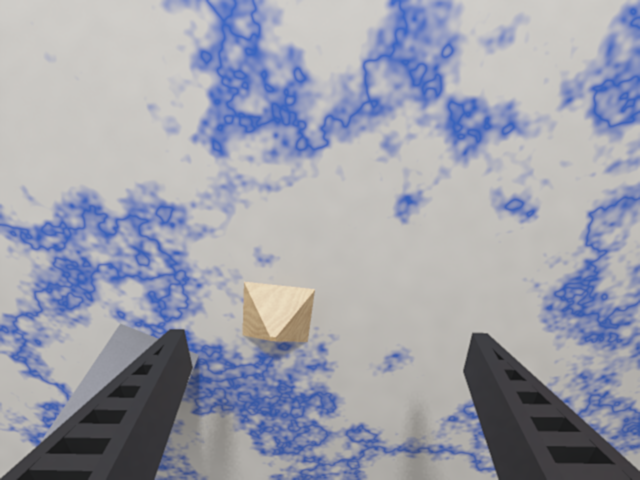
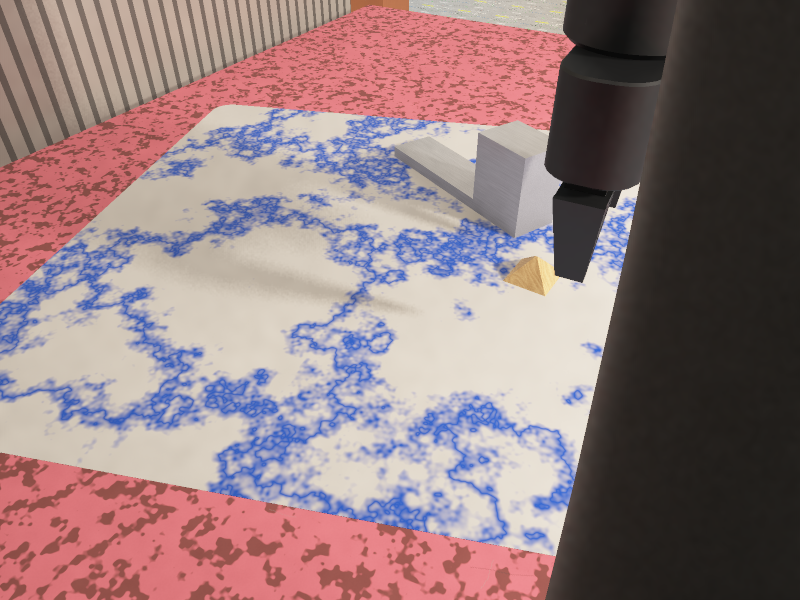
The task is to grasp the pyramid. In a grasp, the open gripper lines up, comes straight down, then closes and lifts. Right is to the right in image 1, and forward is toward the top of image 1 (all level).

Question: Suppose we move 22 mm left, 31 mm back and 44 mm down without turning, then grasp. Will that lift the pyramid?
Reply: No

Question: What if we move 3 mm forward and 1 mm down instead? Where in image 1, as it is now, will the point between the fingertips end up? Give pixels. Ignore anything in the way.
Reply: [325, 339]
